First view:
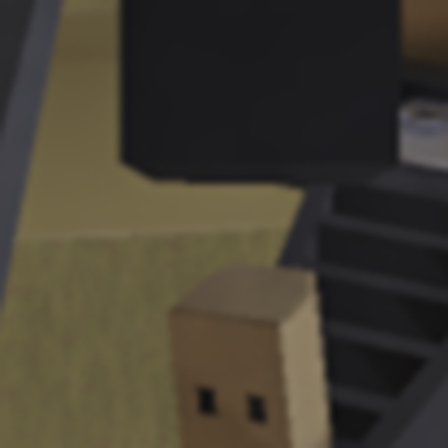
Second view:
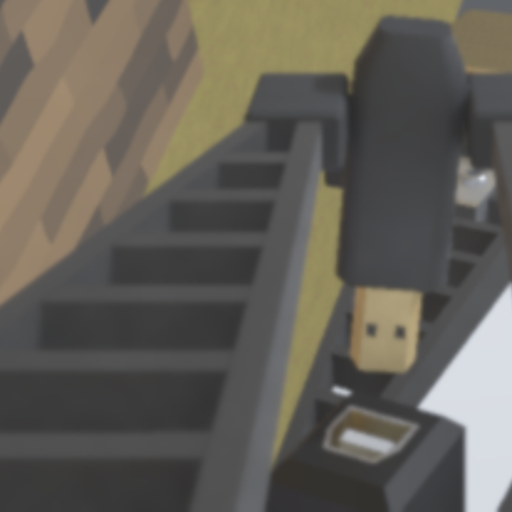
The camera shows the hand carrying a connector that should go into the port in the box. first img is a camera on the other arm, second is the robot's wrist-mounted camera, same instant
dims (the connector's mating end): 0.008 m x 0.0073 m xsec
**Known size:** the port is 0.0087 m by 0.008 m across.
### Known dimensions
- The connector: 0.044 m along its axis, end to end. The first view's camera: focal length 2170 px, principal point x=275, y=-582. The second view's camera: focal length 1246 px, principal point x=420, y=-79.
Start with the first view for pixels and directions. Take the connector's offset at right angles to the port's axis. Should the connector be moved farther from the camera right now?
Yes
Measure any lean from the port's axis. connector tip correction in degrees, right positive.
6
